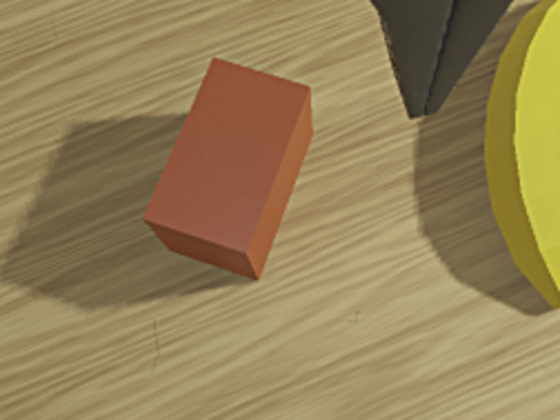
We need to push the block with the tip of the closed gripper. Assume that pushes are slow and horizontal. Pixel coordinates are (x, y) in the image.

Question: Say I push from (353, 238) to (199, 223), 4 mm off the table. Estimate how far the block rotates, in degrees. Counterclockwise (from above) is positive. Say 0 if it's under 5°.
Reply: -52
